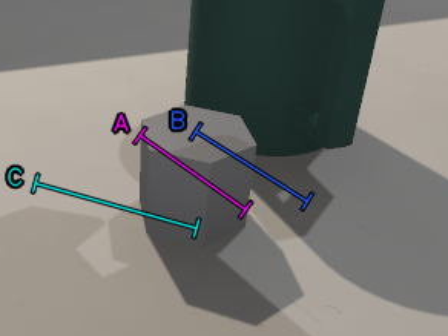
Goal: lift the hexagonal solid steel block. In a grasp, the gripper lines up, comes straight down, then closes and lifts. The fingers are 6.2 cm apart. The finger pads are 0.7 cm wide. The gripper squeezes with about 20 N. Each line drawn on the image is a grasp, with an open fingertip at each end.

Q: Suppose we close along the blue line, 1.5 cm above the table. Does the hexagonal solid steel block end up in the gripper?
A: No
